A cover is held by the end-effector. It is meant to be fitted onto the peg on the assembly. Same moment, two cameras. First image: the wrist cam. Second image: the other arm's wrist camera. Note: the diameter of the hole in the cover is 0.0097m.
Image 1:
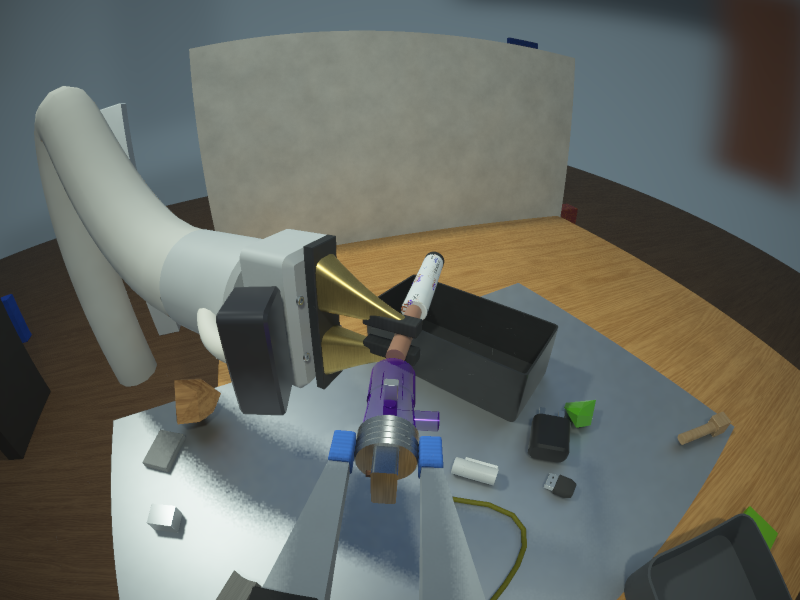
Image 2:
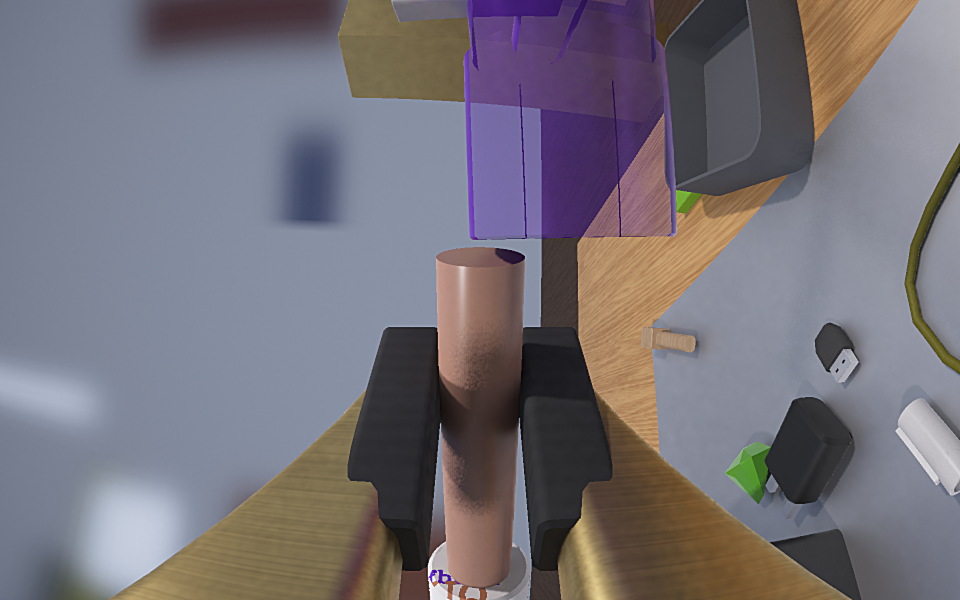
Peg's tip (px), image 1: (395, 357)
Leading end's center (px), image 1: (393, 375)
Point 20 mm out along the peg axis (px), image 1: (383, 385)
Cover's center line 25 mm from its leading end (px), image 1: (390, 412)
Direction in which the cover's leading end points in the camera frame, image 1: [0.04, -0.44, 0.90]
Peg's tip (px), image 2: (480, 256)
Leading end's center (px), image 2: (573, 237)
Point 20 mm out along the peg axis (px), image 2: (481, 54)
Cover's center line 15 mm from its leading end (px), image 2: (566, 91)
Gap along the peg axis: 2.1 mm
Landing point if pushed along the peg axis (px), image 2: (572, 257)
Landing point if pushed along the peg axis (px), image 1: (394, 373)
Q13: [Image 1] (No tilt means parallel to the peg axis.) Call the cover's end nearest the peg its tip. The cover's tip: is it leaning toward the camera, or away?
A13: away
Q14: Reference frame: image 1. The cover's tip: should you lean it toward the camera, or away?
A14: toward
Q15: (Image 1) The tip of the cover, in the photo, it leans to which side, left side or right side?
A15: left
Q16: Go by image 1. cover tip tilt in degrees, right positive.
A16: -10
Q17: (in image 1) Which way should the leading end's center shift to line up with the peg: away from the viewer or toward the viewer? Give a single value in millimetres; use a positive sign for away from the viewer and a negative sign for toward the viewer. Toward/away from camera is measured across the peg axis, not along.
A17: -9.0
